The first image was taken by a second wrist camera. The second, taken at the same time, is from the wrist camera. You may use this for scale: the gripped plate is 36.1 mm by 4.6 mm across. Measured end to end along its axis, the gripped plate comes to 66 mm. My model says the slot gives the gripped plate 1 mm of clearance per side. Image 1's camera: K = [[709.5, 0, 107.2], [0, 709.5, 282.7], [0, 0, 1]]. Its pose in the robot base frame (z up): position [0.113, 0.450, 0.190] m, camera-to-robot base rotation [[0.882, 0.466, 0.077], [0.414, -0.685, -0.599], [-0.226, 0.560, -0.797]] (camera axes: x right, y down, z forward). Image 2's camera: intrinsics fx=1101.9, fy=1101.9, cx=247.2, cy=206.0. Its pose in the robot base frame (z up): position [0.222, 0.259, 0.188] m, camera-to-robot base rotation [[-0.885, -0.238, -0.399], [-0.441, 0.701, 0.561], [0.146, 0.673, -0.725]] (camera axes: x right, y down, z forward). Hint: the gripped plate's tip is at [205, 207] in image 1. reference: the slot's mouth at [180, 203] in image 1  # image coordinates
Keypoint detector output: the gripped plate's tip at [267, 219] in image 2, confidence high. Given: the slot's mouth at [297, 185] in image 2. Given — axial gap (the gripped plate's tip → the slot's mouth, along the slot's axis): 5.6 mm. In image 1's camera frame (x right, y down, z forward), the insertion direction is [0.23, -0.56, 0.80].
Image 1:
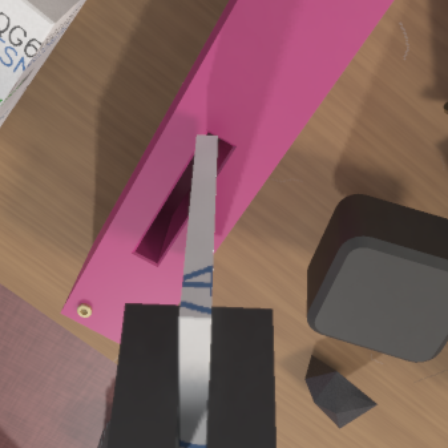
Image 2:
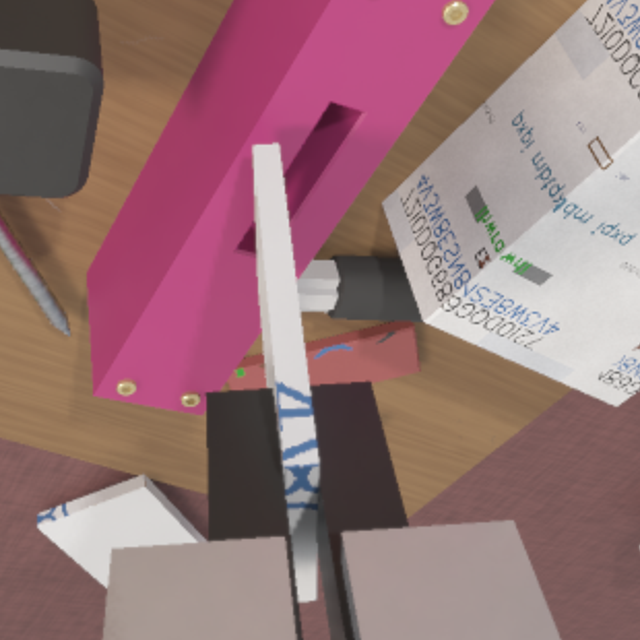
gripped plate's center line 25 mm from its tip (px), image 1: [201, 266]
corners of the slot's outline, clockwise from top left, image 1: [207, 132], [233, 147], [156, 264], [134, 252]
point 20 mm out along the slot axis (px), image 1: [167, 246]
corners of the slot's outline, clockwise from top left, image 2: [331, 104], [363, 114], [267, 258], [237, 251]
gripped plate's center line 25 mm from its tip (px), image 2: [278, 321]
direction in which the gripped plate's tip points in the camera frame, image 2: [-0.06, -0.68, 0.73]
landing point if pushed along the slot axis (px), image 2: [263, 199]
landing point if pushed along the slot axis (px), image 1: [208, 196]

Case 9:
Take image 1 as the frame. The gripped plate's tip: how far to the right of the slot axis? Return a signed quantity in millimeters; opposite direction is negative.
5.9

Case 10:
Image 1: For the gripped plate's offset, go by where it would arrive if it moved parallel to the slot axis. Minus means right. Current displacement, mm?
-5.9 mm

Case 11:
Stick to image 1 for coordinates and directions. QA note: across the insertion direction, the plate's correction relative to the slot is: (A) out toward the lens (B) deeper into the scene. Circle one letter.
B

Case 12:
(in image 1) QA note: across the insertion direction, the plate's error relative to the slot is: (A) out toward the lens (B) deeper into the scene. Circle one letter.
A

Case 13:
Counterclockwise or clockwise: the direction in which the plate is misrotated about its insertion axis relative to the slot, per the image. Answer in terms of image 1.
counterclockwise

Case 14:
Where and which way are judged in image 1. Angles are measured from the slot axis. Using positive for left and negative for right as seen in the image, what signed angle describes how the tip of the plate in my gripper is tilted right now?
5°

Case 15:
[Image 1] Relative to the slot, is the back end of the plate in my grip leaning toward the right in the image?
Yes

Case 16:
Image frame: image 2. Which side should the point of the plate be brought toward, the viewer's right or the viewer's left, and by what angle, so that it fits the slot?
The viewer's left, 5°

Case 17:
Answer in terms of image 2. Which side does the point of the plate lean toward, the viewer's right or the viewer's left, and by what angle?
The viewer's right, 5°
